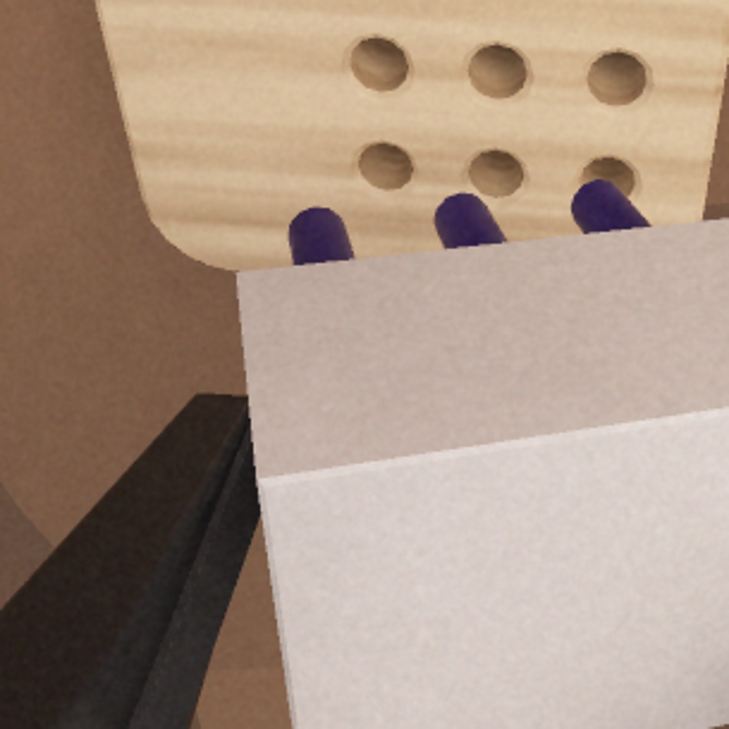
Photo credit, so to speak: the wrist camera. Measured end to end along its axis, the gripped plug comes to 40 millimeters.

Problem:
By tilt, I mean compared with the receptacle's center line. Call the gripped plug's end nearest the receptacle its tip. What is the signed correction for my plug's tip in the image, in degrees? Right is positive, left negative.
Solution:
17°
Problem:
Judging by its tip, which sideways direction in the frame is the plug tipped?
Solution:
Left
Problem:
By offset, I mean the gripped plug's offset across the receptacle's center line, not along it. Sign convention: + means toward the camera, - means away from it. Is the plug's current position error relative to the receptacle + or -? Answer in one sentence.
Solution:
The error is -.
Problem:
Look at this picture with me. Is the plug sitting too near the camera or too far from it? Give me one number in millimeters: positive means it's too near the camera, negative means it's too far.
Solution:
-0.9 mm
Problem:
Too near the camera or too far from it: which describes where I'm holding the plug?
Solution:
Too far from it.
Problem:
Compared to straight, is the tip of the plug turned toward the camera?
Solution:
No
